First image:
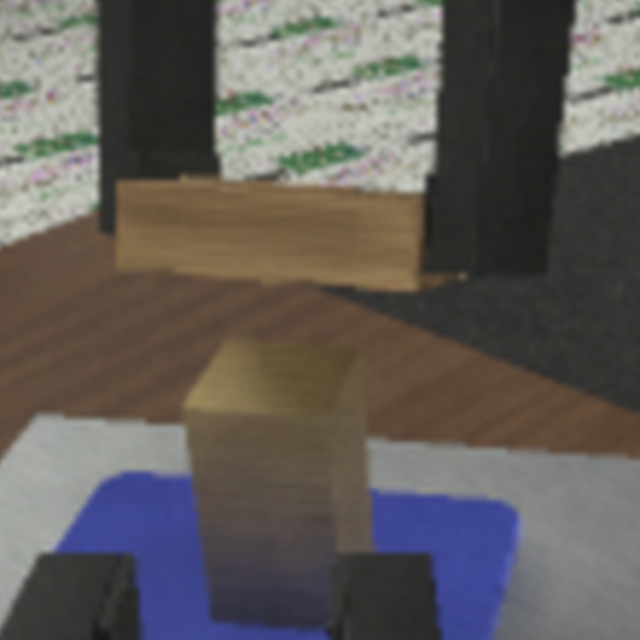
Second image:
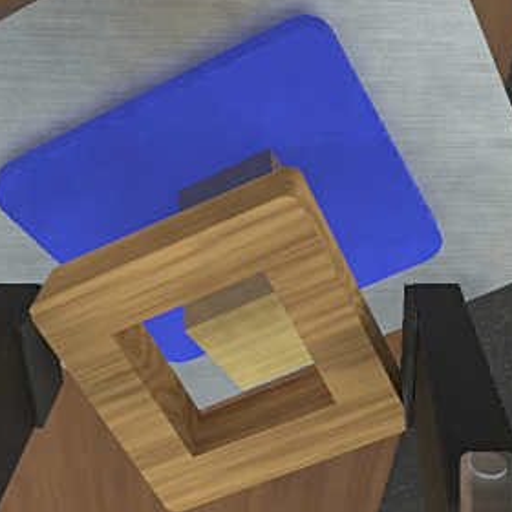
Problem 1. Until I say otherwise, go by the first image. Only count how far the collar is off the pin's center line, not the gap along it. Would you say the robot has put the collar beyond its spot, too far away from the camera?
Yes
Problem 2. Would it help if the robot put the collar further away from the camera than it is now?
No
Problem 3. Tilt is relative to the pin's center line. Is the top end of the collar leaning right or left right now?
Right
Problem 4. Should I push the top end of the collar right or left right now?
Left
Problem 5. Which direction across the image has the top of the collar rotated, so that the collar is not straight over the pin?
Right
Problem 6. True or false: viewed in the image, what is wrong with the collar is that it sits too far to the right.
True
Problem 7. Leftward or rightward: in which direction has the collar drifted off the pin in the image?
Rightward
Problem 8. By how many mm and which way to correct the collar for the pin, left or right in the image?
7 mm left
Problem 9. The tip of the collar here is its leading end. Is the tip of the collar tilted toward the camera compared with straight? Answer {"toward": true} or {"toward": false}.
{"toward": true}
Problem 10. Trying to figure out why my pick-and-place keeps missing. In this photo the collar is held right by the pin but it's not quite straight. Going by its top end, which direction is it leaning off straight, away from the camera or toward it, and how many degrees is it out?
Away from the camera, 19°
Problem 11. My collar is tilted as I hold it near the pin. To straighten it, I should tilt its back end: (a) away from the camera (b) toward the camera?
b
